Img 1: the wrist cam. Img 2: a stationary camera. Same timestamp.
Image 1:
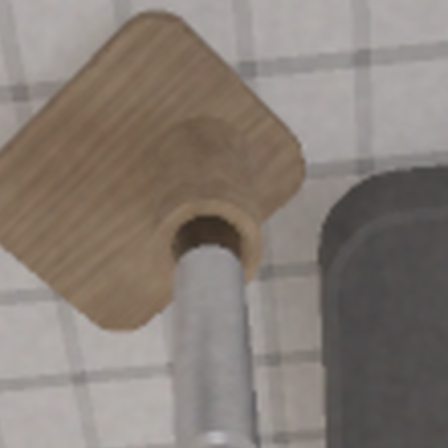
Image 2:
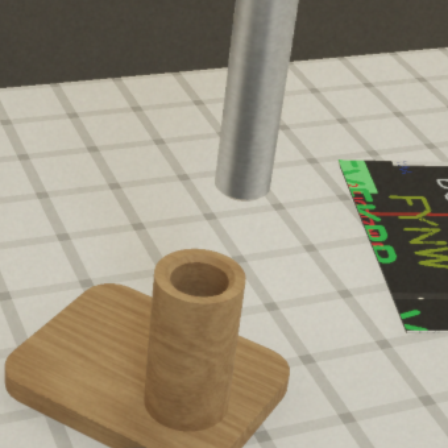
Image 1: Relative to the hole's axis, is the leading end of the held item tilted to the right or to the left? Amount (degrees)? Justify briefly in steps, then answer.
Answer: Leading end at [208, 274]
30 mm back along its center line: [214, 381]
If it were straight, that would be at [212, 381]
The difference has a component of 1.9 px to the right
At about 7.23 px/mm, that's 1.9 / 7.23 = 0.3 mm
Its tail end leans asin(0.3 / 30) = 1° that way, so its leading end points to the left
So: Left, 1°

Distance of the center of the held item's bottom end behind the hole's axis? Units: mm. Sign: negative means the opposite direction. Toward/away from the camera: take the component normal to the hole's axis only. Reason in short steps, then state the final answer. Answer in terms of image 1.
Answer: Image 1: leading end at [208, 274], hole at [207, 251]
Image 2: leading end at [241, 189], hole at [200, 275]
Let g be the gap along the axis, d the offset away from image 1's camera, and s the offset to the right in image 1
s ≈ 0.1 mm
In image 1 it looks 3.7 mm out along the axis: 0.47 g + 0.88 d = 3.7
In image 2 it looks 18.0 mm out along the axis: 0.81 g - 0.21 d - 0.55 s = 18.0
Solving: g = 20.5 mm, d = -6.8 mm
So: -6.8
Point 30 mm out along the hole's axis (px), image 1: [210, 343]
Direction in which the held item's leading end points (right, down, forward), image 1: [-0.05, -0.63, 0.78]
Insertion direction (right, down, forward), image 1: [-0.04, -0.63, 0.78]
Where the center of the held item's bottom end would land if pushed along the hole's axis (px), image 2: [231, 272]
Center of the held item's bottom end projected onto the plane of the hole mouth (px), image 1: [207, 215]
